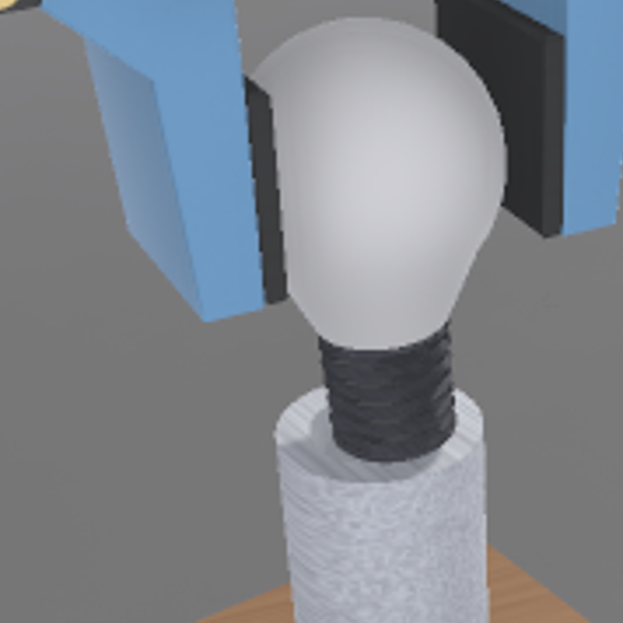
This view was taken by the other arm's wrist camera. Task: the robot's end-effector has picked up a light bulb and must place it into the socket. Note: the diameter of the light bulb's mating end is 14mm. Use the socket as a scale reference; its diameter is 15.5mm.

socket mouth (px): (379, 426)
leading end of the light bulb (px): (394, 430)
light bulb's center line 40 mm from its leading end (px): (354, 71)
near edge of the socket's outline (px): (381, 463)
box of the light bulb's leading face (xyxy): [333, 397, 456, 464]
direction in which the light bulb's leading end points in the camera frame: [0.09, 0.80, 0.59]
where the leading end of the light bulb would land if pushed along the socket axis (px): (395, 442)
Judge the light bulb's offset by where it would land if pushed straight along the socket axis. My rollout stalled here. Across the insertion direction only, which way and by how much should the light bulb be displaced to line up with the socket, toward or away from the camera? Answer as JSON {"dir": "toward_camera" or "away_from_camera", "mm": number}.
{"dir": "away_from_camera", "mm": 3.5}
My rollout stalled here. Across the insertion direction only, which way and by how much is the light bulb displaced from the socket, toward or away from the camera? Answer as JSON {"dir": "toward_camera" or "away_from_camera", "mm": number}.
{"dir": "toward_camera", "mm": 3.5}
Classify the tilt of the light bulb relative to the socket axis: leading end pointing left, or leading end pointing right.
right
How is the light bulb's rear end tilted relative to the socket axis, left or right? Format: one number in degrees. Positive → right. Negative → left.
-2
